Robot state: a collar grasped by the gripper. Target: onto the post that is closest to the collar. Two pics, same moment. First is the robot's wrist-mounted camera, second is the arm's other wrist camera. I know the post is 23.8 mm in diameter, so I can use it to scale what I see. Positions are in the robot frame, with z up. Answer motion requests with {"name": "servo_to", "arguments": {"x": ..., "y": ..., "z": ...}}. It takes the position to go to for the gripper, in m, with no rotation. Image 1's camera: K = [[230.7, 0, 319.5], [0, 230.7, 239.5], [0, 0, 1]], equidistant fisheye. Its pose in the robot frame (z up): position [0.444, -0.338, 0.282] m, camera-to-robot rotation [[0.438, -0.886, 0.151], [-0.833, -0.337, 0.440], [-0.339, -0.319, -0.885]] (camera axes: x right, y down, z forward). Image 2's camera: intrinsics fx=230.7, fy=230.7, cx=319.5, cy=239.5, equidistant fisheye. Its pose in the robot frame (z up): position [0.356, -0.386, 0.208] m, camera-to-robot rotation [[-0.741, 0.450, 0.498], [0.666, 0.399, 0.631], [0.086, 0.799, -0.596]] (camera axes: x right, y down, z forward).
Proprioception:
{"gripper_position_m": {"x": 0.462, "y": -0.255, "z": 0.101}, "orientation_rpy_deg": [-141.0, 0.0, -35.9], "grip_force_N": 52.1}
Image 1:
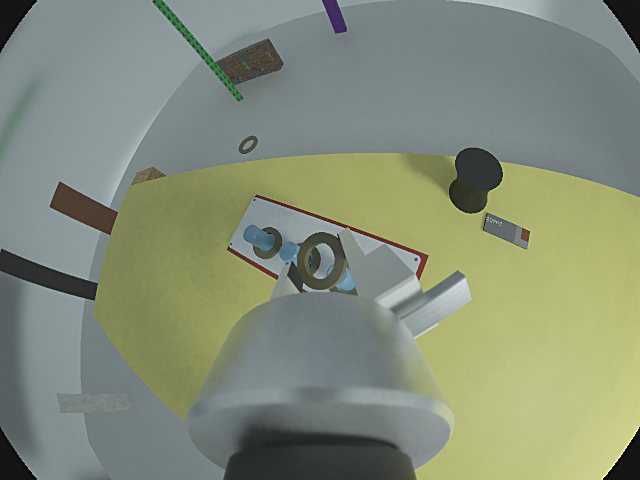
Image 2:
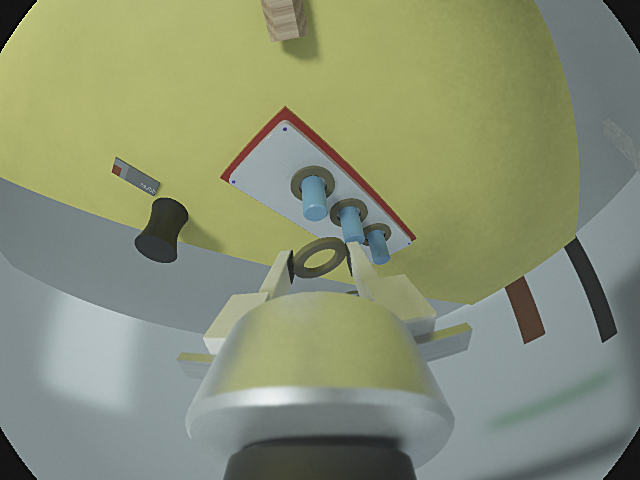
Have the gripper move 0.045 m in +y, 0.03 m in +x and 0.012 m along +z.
{"name": "servo_to", "arguments": {"x": 0.492, "y": -0.210, "z": 0.113}}

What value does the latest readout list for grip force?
52.1 N
